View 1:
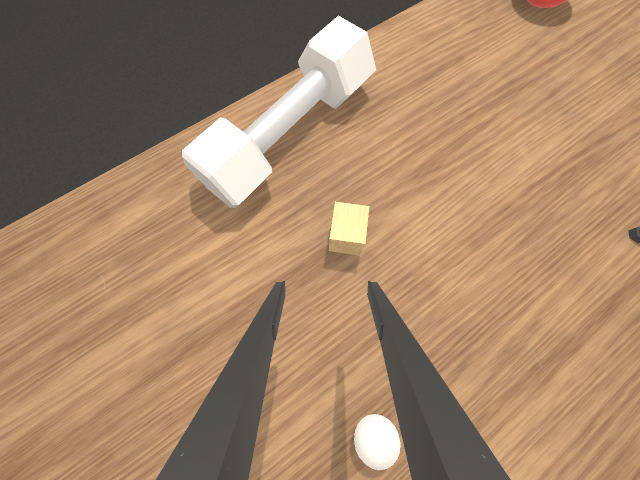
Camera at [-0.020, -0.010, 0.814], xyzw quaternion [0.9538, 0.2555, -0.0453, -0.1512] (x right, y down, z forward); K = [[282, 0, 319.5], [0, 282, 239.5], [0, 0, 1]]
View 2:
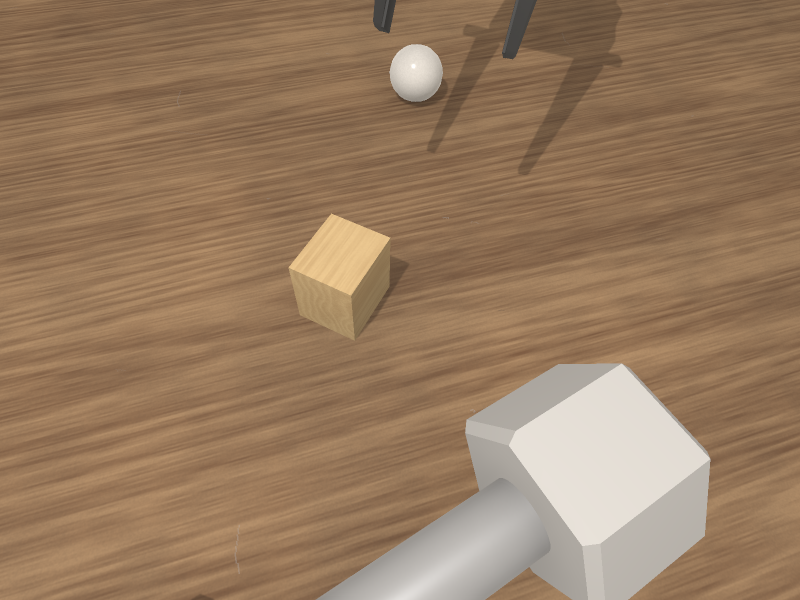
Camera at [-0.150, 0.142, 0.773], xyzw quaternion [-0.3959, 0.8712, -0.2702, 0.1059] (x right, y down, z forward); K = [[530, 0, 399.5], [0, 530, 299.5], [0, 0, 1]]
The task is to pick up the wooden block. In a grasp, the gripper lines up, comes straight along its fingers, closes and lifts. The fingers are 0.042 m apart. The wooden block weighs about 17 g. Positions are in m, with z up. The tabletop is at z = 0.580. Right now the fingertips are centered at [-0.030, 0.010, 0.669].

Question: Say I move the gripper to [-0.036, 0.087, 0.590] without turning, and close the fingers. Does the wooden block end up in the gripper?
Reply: No.

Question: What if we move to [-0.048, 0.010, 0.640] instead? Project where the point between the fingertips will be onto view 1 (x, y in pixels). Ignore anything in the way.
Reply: [300, 280]

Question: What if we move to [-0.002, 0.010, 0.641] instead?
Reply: [366, 318]

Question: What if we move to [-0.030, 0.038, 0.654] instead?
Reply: [349, 251]

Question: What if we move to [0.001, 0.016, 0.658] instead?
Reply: [381, 310]
